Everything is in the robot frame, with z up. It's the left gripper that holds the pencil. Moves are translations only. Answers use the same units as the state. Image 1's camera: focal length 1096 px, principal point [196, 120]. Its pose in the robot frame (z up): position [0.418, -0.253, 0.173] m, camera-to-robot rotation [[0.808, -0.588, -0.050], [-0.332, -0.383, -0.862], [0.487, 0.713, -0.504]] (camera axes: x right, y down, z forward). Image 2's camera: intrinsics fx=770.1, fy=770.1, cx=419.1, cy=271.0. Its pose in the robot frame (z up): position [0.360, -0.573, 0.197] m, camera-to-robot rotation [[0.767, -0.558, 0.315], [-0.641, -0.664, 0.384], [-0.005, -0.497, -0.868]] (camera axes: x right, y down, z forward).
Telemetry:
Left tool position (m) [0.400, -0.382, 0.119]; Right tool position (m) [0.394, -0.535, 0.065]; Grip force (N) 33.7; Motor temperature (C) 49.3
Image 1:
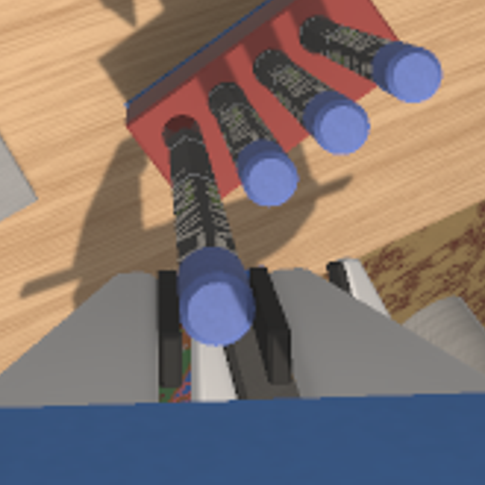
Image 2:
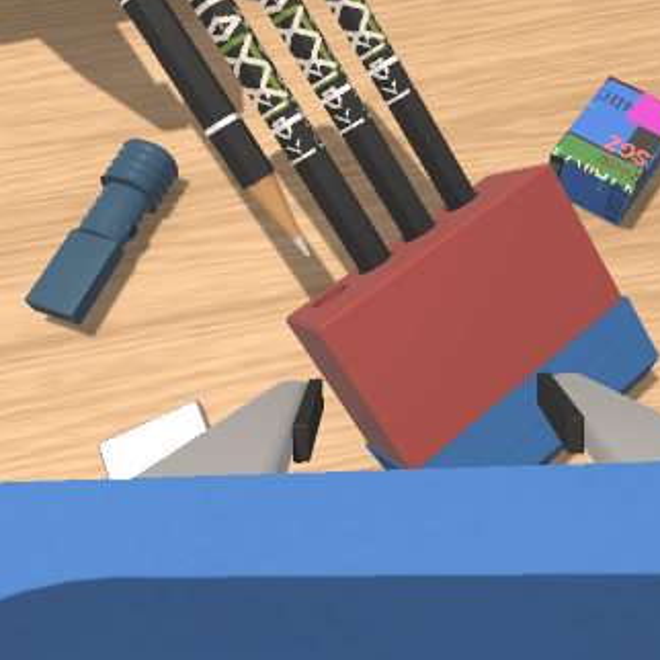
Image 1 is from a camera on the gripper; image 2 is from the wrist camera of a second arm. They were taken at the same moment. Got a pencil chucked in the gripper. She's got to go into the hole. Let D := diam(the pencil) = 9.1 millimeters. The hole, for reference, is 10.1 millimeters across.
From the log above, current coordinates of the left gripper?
[0.400, -0.382, 0.119]
